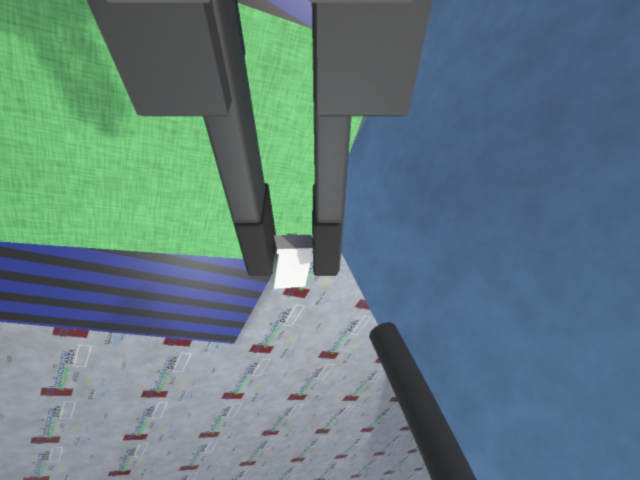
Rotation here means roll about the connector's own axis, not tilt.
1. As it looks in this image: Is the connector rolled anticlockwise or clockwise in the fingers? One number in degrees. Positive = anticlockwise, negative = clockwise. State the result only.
+15.4
